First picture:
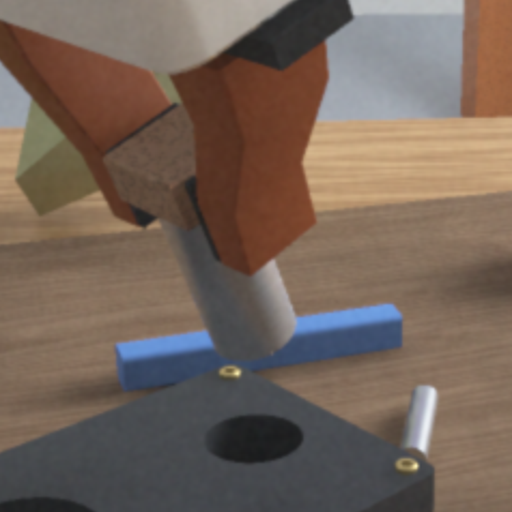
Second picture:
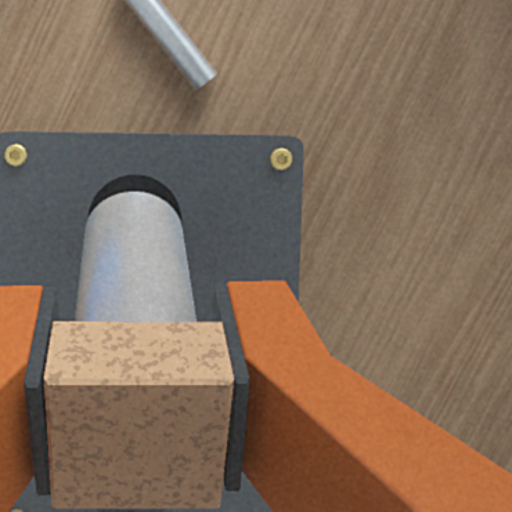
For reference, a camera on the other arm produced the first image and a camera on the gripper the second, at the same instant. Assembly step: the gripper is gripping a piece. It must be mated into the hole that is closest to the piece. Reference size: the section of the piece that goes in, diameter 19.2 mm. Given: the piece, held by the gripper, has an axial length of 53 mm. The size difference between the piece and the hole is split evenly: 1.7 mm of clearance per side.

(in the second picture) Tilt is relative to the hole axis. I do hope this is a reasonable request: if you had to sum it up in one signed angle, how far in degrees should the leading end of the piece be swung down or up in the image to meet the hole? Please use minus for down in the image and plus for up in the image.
-21°
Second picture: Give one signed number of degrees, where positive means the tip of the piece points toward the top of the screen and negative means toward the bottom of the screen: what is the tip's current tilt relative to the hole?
21
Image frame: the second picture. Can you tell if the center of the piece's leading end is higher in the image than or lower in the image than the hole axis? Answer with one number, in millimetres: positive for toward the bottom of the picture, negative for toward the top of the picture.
-1.8
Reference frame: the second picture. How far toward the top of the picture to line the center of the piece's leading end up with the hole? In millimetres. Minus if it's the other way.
-1.8
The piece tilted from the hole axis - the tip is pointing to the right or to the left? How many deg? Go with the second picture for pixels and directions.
1° left
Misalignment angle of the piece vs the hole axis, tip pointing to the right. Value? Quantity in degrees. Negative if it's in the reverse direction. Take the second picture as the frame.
-1
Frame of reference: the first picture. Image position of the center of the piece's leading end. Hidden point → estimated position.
(255, 334)
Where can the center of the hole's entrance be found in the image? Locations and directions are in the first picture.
(253, 438)
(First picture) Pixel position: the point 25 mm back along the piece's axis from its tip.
(221, 248)
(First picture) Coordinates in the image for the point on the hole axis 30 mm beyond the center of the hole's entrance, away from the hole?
(249, 321)
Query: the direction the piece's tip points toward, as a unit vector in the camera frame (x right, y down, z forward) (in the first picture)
[0.17, 0.73, 0.67]
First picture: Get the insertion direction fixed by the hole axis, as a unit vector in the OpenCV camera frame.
[-0.05, 0.90, 0.44]
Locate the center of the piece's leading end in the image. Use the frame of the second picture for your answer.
(133, 232)
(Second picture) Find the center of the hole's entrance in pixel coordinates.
(134, 221)
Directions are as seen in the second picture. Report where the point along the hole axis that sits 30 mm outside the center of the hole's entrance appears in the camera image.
(133, 245)
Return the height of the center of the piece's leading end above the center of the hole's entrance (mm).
26.1
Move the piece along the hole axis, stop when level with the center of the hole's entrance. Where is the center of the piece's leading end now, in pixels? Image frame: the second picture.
(134, 214)
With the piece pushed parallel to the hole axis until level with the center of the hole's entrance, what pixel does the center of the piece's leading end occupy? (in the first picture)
(259, 435)
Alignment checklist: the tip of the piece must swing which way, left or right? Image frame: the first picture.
left
